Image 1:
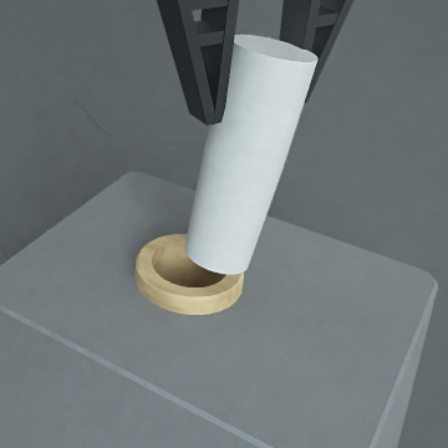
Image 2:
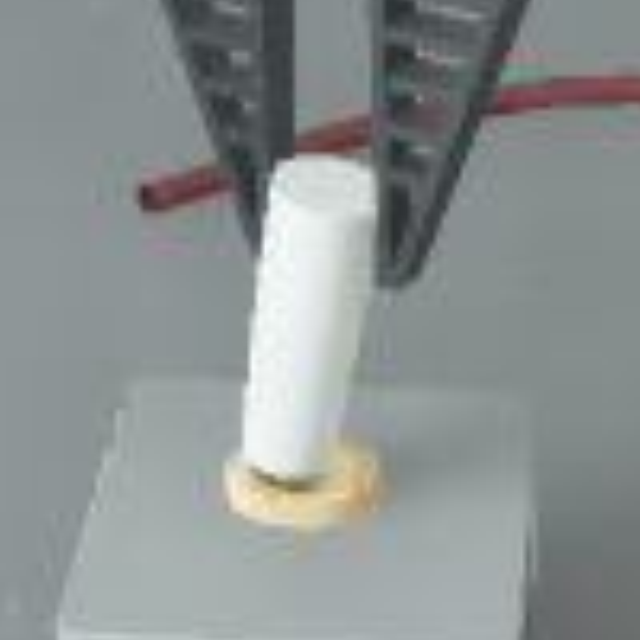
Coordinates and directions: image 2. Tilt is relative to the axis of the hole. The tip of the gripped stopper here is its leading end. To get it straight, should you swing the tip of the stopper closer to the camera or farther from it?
closer

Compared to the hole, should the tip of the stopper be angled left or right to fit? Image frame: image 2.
Right.

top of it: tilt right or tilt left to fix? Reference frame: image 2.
left

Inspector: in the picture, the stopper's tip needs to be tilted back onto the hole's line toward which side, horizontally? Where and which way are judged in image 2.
Right

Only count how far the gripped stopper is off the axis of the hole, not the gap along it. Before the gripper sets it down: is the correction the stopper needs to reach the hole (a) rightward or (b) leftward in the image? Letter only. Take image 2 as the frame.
a

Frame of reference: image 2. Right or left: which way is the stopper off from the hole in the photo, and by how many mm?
Left, 1.7 mm

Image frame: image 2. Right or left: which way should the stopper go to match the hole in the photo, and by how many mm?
Right, 1.7 mm

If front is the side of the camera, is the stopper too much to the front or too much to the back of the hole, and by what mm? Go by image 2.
Too much to the front, 4.8 mm.

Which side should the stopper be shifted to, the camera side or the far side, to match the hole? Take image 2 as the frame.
The far side, 4.8 mm.

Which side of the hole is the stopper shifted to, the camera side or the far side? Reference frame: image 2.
The camera side, 4.8 mm.
